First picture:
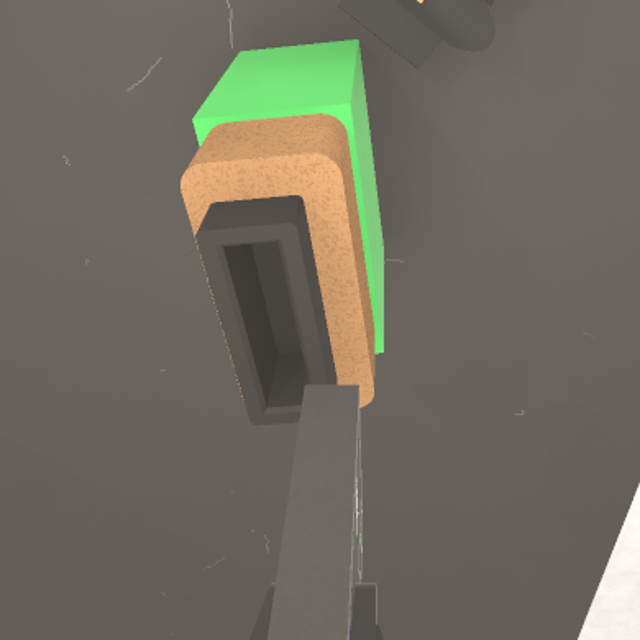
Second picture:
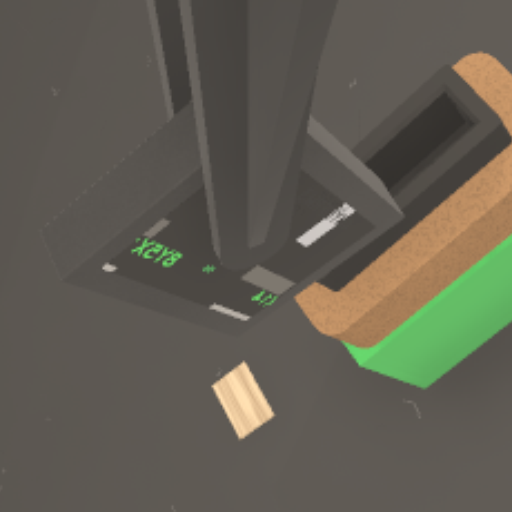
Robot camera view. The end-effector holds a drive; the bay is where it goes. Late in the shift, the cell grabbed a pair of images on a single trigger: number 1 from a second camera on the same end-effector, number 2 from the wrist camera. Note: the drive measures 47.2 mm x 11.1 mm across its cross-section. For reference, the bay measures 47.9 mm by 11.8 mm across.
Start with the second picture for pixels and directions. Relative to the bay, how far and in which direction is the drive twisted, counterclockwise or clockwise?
It's twisted 6° clockwise.

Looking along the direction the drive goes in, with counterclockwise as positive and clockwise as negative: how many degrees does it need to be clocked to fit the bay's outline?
6°

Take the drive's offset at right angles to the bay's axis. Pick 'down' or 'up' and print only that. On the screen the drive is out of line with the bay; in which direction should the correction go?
up

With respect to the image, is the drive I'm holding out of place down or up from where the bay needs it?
down

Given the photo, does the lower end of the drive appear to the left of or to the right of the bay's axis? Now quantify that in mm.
left, 12 mm

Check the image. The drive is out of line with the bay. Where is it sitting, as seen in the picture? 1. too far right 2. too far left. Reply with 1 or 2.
2
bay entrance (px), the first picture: [271, 334]
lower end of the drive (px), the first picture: [336, 461]
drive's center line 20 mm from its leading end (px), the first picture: [330, 542]
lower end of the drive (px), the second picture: [307, 260]
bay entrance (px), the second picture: [380, 175]
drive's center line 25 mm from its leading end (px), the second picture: [256, 232]
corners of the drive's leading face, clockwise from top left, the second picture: [218, 299], [380, 179], [405, 217], [238, 337]
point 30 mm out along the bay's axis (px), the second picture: [332, 131]
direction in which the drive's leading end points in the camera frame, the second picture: [0.49, 0.16, 0.86]
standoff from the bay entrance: 17 mm
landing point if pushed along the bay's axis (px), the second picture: [336, 277]
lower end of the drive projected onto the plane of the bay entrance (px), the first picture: [340, 404]
